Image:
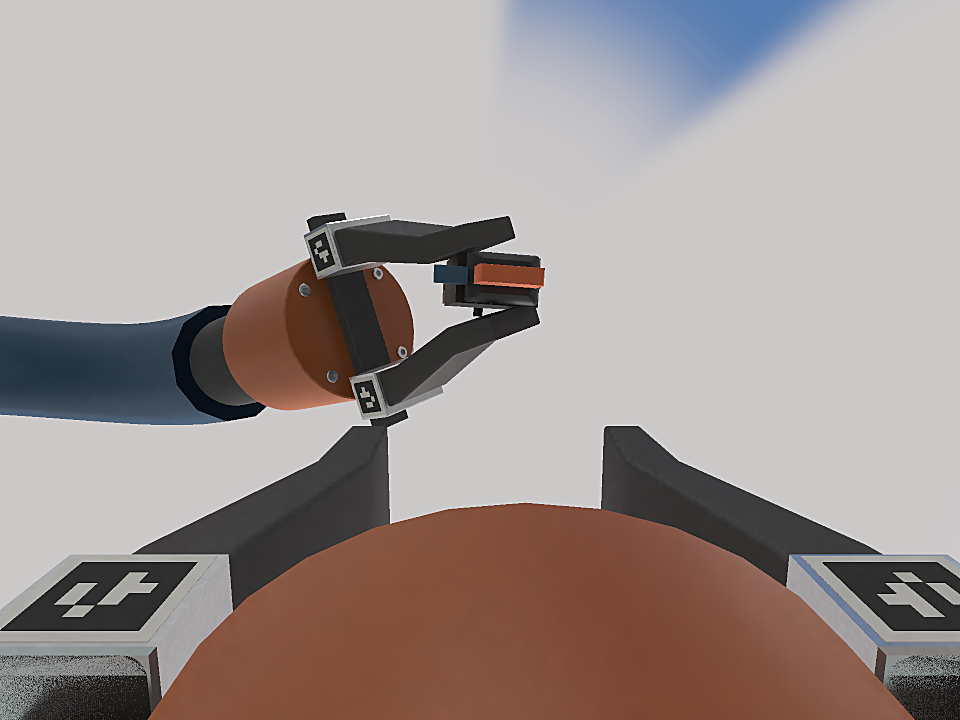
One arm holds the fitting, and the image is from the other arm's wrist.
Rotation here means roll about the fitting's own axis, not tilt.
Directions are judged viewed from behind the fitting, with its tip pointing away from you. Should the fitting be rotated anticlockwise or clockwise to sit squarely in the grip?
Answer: Clockwise
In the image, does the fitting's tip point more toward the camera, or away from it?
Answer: Toward
